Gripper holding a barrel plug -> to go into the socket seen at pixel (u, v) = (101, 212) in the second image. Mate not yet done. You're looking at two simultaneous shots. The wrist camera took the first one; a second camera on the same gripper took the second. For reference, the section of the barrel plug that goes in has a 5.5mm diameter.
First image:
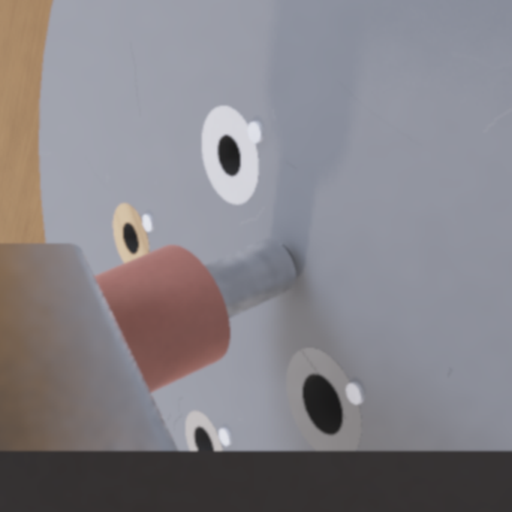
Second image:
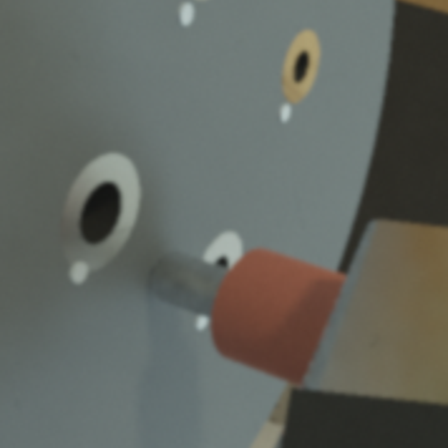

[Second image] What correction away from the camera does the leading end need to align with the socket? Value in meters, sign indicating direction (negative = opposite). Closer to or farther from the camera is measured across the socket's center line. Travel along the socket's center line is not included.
-0.014
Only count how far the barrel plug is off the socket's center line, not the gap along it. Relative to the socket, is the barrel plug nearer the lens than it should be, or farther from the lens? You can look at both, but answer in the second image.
Farther
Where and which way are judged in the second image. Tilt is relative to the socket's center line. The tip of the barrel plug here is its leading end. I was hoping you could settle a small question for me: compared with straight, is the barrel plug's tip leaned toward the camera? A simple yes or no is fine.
No
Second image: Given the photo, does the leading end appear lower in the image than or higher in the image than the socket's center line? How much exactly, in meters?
Lower, 0.004 m
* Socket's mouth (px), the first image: (322,404)
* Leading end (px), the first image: (282,262)
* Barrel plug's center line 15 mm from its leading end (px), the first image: (154,319)
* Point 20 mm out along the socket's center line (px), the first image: (141,463)
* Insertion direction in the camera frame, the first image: [0.92, -0.25, 0.31]
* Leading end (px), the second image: (163,273)
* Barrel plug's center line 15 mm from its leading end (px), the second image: (280,315)
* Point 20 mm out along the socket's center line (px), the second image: (290,280)
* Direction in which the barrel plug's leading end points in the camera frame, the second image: [-0.88, -0.29, 0.38]
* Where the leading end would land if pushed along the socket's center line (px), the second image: (160,272)
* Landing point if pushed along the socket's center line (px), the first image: (286,261)
